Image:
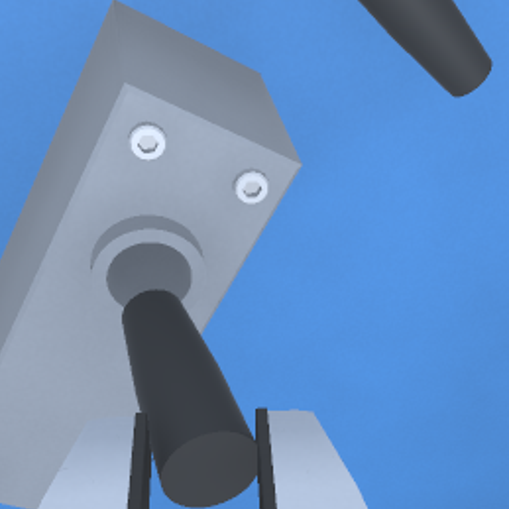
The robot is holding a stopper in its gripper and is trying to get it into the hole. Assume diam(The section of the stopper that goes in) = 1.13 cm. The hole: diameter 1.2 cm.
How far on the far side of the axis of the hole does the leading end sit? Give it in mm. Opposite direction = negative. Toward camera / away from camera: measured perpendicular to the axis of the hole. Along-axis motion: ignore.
4.3
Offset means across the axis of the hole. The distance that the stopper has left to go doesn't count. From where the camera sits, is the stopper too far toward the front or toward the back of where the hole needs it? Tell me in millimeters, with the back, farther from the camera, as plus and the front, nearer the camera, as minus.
+4.3 mm
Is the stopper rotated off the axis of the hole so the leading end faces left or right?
Left
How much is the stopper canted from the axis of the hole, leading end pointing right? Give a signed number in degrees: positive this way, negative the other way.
-8
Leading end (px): (153, 315)
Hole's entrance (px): (149, 278)
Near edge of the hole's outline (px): (144, 242)
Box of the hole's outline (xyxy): [106, 242, 191, 313]
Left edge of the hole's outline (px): (106, 283)
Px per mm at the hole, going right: 7.2
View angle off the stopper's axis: 36°
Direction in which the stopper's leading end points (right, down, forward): [-0.35, -0.60, 0.72]
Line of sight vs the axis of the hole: 33°
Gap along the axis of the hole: 2.9 mm
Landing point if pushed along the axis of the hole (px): (151, 304)
